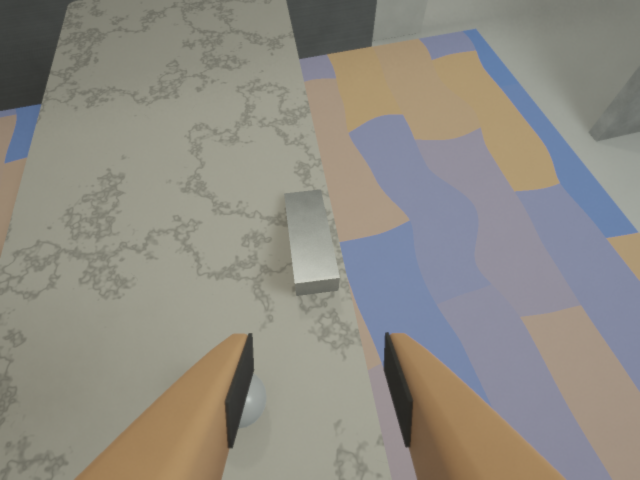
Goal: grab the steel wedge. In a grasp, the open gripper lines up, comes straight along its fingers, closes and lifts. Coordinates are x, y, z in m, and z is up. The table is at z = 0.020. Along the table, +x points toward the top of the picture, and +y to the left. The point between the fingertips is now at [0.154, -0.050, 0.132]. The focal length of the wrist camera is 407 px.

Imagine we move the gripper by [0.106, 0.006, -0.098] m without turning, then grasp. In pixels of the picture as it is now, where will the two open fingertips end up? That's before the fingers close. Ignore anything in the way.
[276, 238] and [343, 237]

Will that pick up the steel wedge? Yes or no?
Yes

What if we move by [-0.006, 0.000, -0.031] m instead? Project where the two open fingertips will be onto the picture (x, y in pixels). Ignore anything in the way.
[262, 385] and [374, 385]

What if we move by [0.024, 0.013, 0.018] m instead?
[215, 268] and [349, 268]

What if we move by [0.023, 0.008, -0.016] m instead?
[245, 307] and [356, 307]

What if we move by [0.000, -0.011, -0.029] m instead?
[289, 370] and [400, 369]

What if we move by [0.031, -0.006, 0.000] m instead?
[274, 274] and [392, 274]

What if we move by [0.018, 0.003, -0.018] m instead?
[256, 319] and [367, 318]

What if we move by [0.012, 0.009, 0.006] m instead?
[229, 314] and [359, 314]

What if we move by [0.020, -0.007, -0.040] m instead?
[283, 332] and [383, 332]
